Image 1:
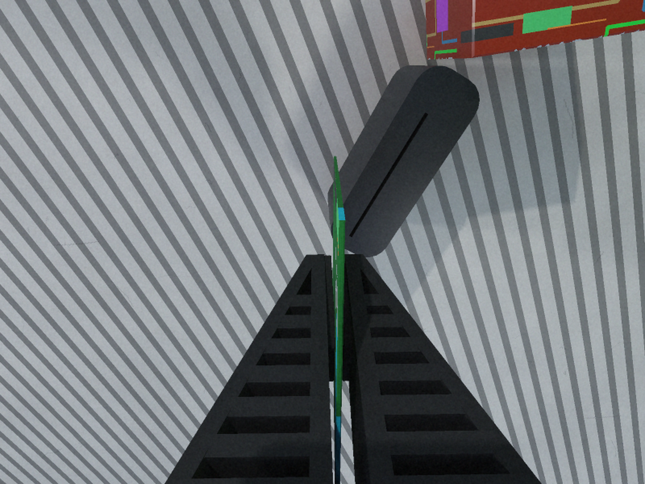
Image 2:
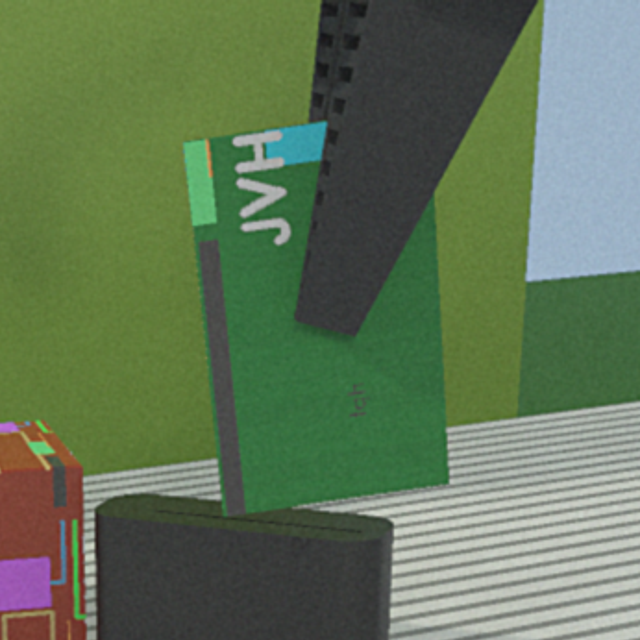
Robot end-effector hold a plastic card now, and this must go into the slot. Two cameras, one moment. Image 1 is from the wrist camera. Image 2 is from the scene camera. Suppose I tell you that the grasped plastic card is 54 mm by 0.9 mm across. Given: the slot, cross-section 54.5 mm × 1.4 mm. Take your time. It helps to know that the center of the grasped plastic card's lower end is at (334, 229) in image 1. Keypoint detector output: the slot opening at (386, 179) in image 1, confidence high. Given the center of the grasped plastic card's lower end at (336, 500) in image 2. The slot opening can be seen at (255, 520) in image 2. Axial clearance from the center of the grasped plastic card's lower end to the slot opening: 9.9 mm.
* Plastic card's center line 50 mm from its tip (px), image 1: (336, 286)
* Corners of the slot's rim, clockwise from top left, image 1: (423, 114), (427, 116), (353, 235), (350, 234)
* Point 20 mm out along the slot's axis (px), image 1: (396, 195)
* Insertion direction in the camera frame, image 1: [-0.01, -0.42, 0.91]
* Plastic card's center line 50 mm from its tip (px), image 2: (319, 289)
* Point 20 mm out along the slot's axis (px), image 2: (256, 441)
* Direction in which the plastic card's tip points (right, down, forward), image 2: [0.13, 0.91, 0.40]
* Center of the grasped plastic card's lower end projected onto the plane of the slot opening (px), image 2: (335, 540)
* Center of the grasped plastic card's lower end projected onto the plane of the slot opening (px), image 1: (333, 219)
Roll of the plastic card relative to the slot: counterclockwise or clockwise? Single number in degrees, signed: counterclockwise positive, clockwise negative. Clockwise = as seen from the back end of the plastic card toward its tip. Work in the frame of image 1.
28.3
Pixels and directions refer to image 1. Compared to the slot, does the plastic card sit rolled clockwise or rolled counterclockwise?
Counterclockwise
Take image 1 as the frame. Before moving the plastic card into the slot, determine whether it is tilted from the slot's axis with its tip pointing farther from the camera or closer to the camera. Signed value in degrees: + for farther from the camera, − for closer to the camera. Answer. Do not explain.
6.9
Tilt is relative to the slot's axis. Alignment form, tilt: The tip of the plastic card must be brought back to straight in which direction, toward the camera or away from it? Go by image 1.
The tip must be brought back 6.9° toward the camera.
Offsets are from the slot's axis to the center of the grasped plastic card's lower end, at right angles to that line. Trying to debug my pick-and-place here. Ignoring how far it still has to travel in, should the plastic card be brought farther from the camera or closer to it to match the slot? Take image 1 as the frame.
Closer
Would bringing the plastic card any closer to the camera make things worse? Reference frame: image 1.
No
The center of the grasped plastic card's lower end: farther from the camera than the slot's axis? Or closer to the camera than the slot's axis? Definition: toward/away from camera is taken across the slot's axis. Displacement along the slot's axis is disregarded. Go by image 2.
Closer
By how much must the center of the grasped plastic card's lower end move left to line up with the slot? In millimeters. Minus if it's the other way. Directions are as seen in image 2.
19.5
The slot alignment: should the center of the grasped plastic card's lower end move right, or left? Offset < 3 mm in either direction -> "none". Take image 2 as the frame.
Left
